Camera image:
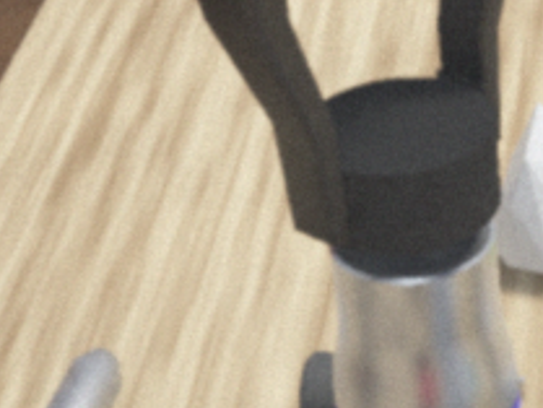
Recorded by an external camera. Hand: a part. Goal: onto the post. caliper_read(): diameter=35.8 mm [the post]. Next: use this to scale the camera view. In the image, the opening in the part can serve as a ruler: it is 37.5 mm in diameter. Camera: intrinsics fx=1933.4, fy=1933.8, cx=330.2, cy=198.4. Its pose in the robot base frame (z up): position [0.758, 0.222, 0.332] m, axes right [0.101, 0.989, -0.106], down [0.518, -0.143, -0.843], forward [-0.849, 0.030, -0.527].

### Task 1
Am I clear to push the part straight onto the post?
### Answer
Yes. It's lined up and straight, so guide it straight on.

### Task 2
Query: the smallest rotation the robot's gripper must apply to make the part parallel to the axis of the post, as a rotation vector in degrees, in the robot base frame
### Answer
[0, 0, 0]

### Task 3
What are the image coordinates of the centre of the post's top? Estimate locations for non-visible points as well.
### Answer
[411, 233]

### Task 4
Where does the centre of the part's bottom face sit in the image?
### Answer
[406, 202]

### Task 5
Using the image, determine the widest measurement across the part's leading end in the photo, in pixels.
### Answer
191 px

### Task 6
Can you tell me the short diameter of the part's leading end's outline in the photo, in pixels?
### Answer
101 px

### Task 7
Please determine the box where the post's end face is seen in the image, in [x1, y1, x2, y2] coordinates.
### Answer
[331, 190, 491, 279]

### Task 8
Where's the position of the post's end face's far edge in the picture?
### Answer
[406, 191]

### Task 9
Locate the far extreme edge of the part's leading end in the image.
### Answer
[401, 154]

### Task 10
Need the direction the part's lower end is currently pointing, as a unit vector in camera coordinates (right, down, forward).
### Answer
[0.11, 0.84, 0.53]

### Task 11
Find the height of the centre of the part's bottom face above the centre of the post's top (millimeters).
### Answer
8 mm

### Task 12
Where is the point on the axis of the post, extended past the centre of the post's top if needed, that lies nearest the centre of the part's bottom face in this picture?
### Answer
[408, 203]

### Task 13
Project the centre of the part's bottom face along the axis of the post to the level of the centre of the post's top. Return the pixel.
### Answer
[409, 232]
